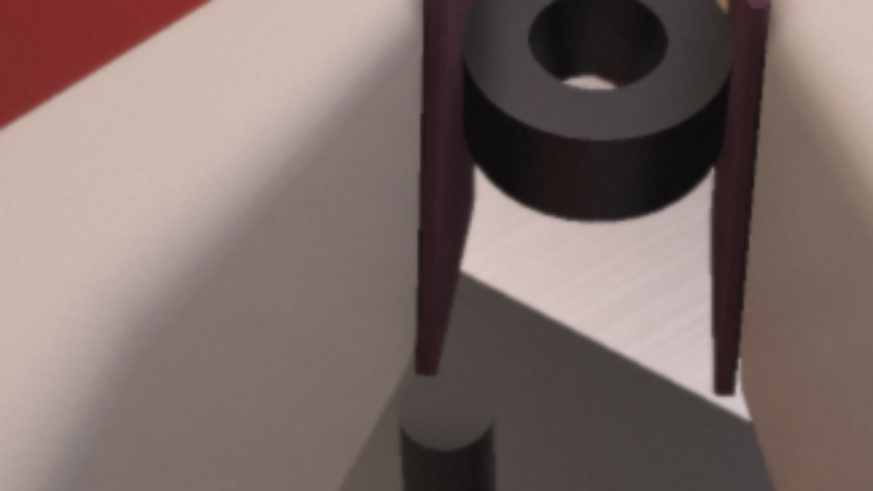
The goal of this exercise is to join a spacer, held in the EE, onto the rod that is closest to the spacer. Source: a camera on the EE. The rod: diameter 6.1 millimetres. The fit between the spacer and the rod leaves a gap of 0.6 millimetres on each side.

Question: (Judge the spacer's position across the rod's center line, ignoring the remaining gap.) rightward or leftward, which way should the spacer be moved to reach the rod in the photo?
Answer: leftward
